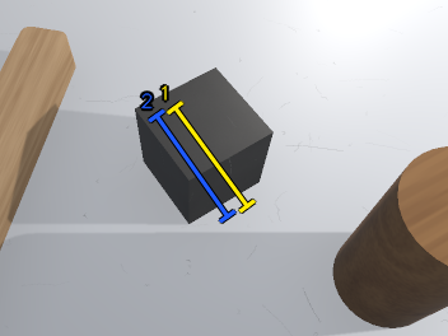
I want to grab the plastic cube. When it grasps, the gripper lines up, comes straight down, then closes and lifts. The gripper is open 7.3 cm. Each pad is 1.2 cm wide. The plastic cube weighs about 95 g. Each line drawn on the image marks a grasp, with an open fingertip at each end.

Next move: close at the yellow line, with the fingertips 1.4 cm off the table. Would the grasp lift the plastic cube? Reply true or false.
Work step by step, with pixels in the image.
Open fingertips: (175, 107) and (247, 206)
Way in: clear.
The fingers overlap it by 3.3 cm from their tips.
Width at the pads: 4.7 cm
Once gripped, the pads press on it head-on.
Weight: about 95 g
Center of mass: (201, 148), 0.5 cm horizontally from the middle of where it's gripped
The pads can hold that.
Answer: true
